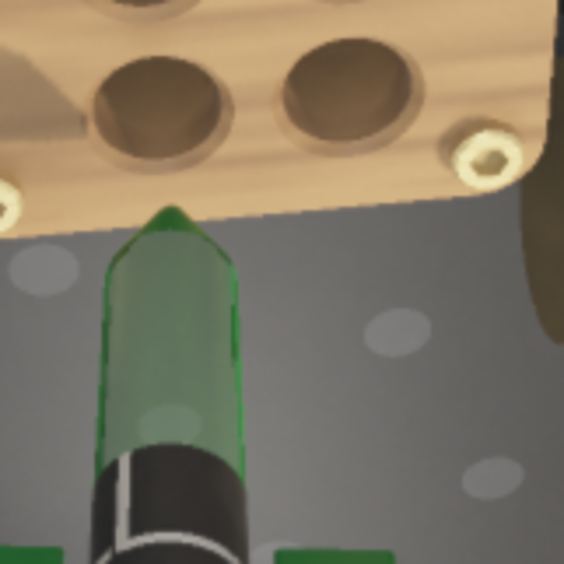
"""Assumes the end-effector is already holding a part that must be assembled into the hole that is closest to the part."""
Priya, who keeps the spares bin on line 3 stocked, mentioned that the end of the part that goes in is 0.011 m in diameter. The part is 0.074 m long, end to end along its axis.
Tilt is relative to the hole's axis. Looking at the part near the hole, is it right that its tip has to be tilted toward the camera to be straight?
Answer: Yes
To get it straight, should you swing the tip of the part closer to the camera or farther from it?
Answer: closer
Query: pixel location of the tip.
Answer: (171, 218)
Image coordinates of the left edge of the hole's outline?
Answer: (92, 122)
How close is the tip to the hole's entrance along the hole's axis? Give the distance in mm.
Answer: 9.6 mm
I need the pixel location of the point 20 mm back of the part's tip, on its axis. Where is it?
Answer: (170, 360)
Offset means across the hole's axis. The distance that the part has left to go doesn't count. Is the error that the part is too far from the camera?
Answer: Yes
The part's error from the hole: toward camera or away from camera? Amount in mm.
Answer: Away from camera, 3.8 mm.
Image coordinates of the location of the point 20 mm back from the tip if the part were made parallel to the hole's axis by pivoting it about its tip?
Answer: (188, 383)
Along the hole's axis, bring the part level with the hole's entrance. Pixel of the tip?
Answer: (164, 148)
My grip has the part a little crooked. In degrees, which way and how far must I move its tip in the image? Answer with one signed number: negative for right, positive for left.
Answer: 3.6°
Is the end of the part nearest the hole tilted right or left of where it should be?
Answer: right
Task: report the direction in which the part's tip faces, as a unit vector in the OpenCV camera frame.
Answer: [0.03, -0.57, 0.82]
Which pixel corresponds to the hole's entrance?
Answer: (157, 116)
